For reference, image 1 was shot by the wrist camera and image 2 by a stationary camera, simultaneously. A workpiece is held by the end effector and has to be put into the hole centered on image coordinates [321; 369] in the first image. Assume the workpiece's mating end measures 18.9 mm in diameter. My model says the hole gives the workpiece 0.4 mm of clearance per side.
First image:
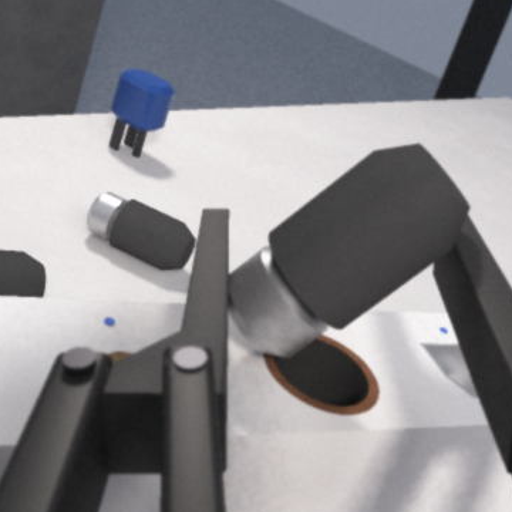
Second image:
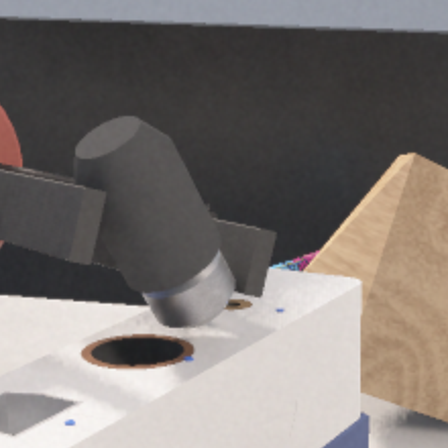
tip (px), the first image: (249, 322)
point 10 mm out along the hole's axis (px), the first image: (340, 329)
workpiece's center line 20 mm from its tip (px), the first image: (332, 259)
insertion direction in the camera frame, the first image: [-0.33, 0.87, 0.37]
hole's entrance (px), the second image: (137, 351)
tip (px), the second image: (200, 307)
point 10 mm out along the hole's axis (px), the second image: (135, 305)
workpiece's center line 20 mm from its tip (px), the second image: (161, 236)
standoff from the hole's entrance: 6.2 mm
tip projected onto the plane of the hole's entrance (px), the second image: (200, 335)
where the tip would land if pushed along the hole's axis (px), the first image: (238, 348)
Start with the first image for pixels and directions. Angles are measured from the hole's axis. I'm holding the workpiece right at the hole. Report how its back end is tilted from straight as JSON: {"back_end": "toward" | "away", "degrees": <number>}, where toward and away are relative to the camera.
{"back_end": "away", "degrees": 11.0}
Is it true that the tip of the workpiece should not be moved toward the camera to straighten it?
Yes
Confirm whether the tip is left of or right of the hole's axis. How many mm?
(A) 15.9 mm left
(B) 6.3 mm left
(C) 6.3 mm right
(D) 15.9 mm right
A
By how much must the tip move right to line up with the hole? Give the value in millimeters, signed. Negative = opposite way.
15.9
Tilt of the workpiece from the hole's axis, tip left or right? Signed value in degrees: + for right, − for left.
-27.5
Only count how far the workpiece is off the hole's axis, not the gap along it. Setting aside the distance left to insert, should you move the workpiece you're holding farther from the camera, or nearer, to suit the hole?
Farther
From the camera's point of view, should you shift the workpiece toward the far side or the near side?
The far side
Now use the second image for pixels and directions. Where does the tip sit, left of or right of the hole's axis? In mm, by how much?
13.6 mm right
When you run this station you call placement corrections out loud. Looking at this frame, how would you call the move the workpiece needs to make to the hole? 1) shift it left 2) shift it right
1
